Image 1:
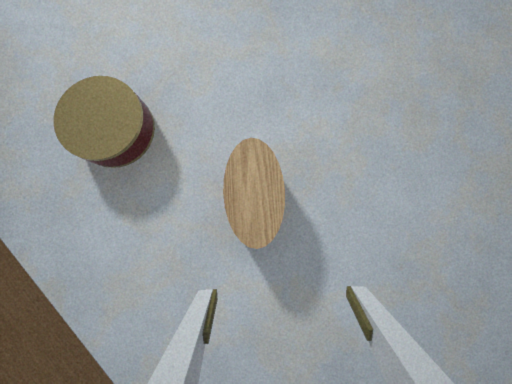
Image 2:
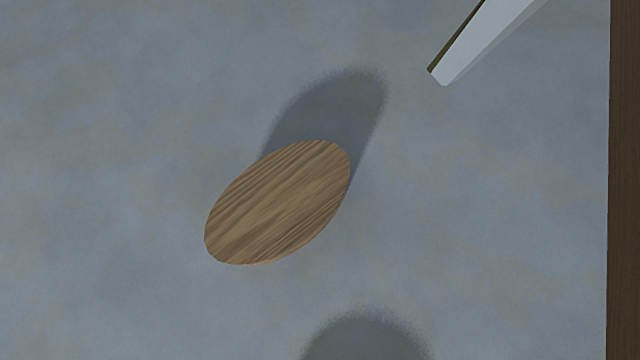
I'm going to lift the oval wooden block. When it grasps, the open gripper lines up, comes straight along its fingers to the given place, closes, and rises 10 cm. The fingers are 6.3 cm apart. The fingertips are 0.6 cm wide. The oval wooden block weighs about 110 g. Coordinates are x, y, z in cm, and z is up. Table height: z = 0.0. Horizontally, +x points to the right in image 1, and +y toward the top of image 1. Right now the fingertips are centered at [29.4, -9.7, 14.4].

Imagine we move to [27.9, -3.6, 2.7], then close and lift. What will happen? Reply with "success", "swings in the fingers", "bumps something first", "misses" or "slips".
success

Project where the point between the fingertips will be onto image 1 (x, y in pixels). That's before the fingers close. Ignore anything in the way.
[254, 196]
